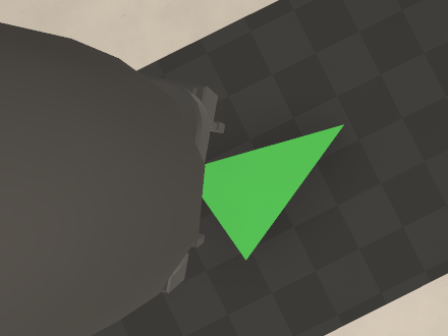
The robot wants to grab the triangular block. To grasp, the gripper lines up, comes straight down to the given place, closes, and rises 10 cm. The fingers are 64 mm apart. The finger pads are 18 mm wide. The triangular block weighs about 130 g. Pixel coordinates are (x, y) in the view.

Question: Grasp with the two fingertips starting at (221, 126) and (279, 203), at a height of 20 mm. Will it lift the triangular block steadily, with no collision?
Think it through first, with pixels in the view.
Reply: Way in: a finger hits the triangular block at (291, 196).
Answer: No
